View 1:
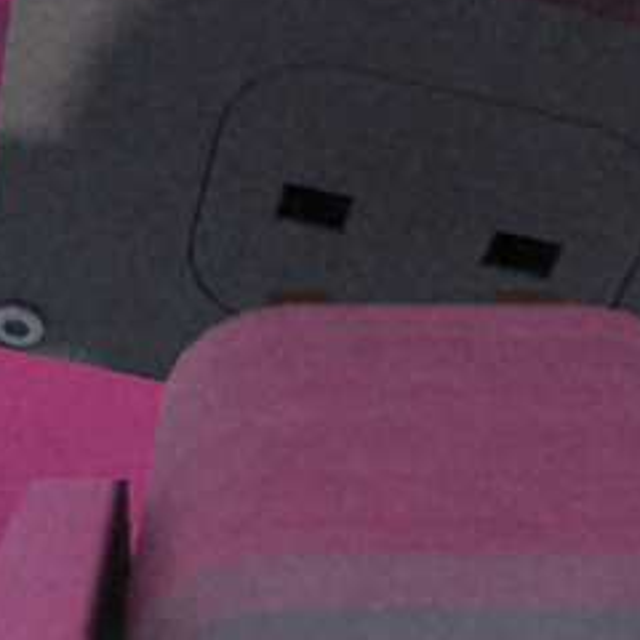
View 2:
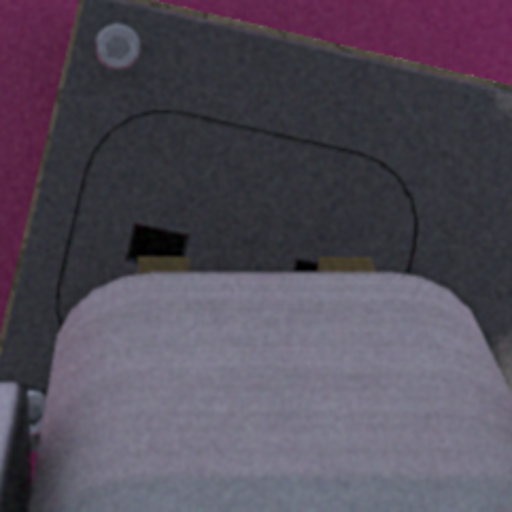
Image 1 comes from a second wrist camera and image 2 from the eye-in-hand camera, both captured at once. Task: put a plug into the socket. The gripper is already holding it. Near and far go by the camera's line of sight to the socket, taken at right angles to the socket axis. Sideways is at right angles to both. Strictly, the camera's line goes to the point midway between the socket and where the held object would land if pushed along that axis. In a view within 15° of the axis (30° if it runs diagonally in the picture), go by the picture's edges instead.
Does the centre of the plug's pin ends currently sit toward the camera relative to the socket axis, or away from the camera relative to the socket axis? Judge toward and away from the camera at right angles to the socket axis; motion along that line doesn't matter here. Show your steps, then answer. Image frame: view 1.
View 1: tip at (412, 306), socket at (419, 232)
View 2: tip at (253, 269), socket at (238, 265)
Let g be the gap along the axis, d the offset away from view 1's camera, and s the offset to the right in view 1
s ≈ -0.7 mm
In view 1 it looks 7.1 mm out along the axis: 0.67 g + 0.74 d = 7.1
In view 2 it looks 1.1 mm out along the axis: 0.31 g - 0.88 d - 0.36 s = 1.1
Solving: g = 8.4 mm, d = 2.0 mm
So: away
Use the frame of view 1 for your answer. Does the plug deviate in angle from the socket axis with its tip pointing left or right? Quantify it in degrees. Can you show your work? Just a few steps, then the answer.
Tip at (412, 306)
30 mm back along its center line: (445, 513)
If it were straight, that would be at (414, 587)
The difference has a component of 31.5 px right
At about 13.18 px/mm, that's 31.5 / 13.18 = 2.4 mm
Its back end leans asin(2.4 / 30) = 5° that way, so its tip points left
So: left, 5°
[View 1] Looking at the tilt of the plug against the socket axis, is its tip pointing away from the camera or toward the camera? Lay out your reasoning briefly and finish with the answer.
If it were straight, the plug would be seen about 45° from end-on
It's seen about 31° from end-on
Its back end leans 45 - 31 = 14° toward the camera, so its tip points away from the camera
So: away
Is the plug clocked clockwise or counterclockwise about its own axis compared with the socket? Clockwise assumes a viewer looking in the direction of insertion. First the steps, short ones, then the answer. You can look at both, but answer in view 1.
Across its tip, its midline runs from (266, 306) to (557, 306)
Matched to the socket, that would run from (270, 275) to (551, 337)
So it's rolled about 14° counterclockwise
So: counterclockwise
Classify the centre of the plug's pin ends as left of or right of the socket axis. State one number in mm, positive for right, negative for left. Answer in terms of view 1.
-0.7
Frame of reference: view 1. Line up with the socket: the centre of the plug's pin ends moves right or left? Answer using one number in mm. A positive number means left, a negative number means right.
-0.7
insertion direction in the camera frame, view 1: [0.07, -0.53, 0.84]
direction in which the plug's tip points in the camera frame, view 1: [0.00, -0.30, 0.95]
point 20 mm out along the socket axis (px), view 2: (263, 317)
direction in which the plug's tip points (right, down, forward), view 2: [0.00, -0.30, 0.95]
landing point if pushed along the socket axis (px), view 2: (243, 250)
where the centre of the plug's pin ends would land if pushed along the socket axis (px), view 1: (411, 247)
